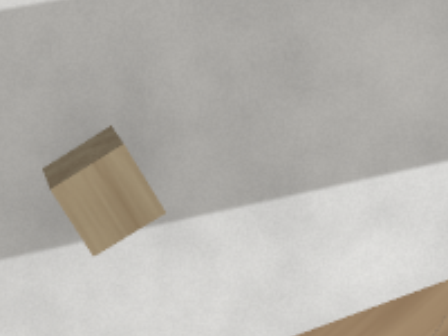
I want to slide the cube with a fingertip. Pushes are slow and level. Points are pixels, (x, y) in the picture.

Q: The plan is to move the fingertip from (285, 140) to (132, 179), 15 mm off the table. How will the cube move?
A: It slides along with almost no turn.
